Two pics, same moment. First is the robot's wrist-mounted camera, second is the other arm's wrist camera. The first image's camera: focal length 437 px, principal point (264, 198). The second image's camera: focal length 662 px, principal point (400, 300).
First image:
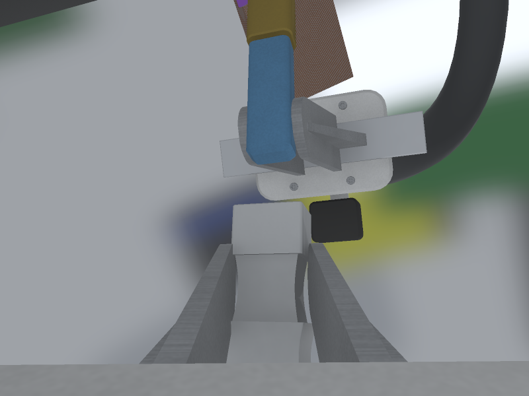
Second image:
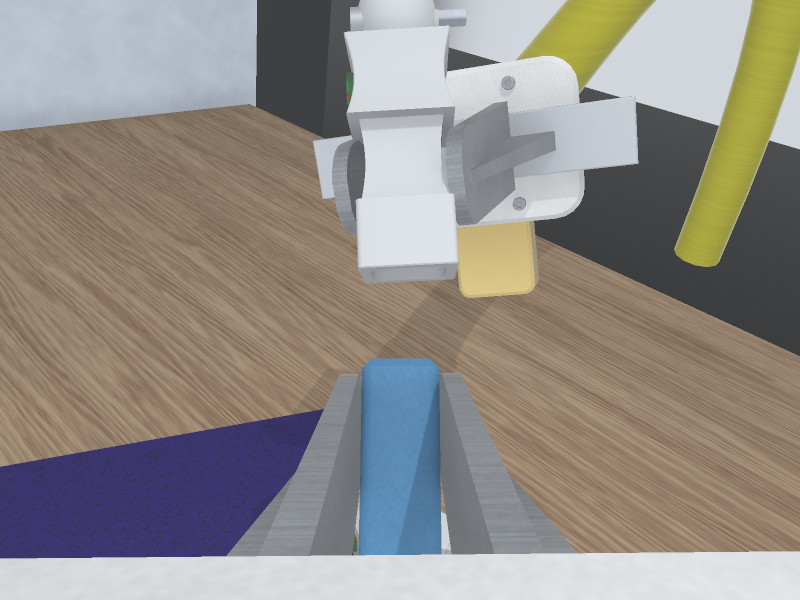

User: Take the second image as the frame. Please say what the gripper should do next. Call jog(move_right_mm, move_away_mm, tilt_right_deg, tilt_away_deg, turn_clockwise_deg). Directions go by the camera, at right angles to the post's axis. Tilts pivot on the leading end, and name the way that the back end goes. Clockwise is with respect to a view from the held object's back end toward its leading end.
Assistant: jog(-1.8, -3.5, 3, 6, -1)
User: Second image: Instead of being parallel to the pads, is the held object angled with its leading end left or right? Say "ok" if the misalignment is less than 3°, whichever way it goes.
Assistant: ok
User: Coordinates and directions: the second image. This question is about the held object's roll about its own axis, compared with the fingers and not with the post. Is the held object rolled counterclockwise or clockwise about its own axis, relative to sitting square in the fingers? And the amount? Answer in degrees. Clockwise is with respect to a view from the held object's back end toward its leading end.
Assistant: Counterclockwise, 15°
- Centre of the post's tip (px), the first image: (271, 158)
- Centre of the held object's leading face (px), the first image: (273, 210)
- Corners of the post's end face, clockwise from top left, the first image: (251, 155), (285, 150), (290, 160), (257, 165)
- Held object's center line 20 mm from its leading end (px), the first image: (272, 271)
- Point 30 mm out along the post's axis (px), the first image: (271, 238)
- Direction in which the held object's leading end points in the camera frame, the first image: [0.02, -0.96, 0.29]
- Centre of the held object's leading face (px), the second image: (409, 274)
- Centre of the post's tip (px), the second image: (400, 361)
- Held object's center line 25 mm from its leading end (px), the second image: (404, 172)
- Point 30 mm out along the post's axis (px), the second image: (401, 233)
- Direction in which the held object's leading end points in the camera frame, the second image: [0.04, 0.98, -0.18]
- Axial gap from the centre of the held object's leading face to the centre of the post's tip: 21.3 mm
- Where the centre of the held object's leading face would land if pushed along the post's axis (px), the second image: (409, 364)
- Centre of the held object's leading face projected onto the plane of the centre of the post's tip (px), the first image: (273, 152)
